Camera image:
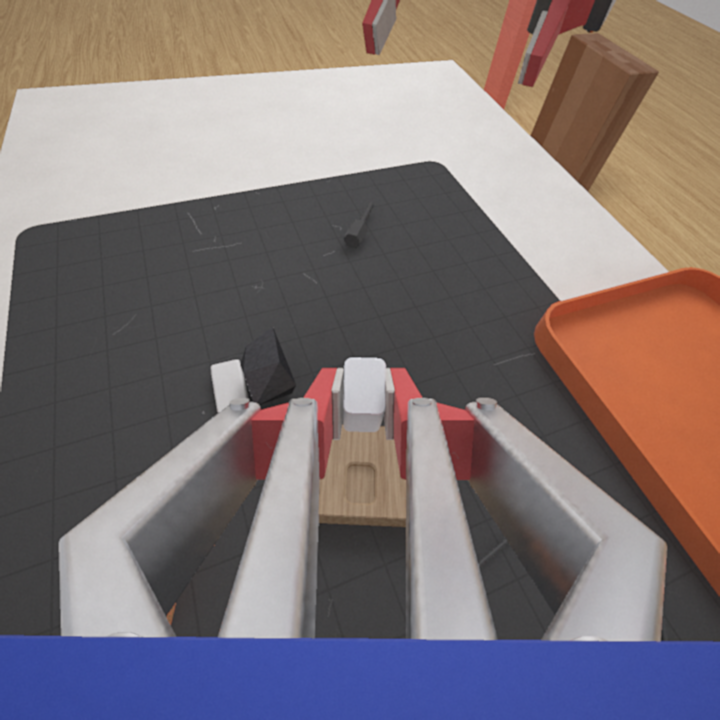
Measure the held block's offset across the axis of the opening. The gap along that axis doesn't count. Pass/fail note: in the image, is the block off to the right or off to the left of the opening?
Off to the left

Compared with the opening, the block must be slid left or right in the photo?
Right

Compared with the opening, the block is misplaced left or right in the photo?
Left

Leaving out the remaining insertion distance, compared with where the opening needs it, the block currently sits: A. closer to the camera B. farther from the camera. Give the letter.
A

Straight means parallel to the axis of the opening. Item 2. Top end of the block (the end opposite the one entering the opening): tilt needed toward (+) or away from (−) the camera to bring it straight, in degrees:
-10°

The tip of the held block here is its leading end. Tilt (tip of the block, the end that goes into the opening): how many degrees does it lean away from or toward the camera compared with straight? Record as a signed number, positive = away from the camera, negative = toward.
10°

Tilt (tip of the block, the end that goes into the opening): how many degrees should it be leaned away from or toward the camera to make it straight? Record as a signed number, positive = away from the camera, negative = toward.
-10°
